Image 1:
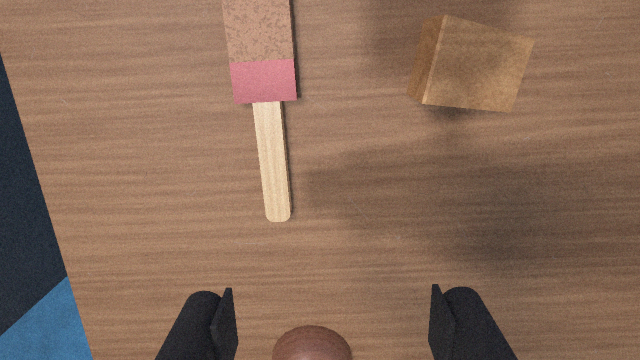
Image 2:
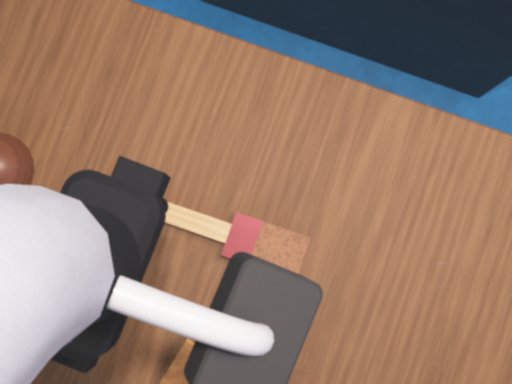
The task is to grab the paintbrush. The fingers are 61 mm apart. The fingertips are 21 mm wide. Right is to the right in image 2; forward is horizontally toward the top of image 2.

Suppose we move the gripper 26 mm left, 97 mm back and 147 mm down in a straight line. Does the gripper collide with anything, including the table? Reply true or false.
false
